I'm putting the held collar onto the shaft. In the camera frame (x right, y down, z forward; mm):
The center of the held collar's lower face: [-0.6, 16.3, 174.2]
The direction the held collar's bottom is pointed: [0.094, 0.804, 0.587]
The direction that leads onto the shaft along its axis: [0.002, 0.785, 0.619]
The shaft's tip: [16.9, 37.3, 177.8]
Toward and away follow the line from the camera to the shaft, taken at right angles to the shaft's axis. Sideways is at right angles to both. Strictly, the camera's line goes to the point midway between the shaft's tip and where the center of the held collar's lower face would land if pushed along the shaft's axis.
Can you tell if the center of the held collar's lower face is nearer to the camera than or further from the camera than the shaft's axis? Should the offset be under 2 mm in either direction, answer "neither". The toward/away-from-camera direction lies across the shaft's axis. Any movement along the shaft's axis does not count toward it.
Further
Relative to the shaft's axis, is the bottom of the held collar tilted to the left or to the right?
Right
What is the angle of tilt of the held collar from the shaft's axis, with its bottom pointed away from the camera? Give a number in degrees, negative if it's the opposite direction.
-2
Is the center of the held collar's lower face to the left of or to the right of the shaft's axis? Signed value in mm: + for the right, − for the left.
-18.2
